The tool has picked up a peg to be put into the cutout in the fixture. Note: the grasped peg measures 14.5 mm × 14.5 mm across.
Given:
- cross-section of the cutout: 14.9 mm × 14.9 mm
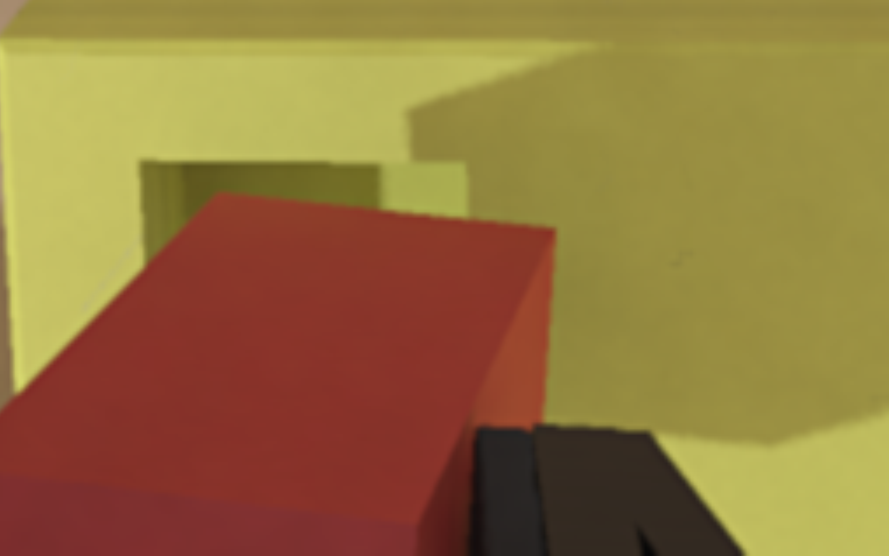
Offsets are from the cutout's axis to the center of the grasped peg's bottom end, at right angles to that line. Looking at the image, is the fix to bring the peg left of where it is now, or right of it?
The fix is to bring it left.
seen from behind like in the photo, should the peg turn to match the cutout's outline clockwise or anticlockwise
anticlockwise
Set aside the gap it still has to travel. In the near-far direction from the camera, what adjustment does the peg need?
Move it farther from the camera.
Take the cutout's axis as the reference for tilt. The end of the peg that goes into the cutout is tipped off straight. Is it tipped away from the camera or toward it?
away
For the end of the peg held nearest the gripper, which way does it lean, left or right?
left
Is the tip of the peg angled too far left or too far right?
Too far right
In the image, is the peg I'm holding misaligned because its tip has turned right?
Yes
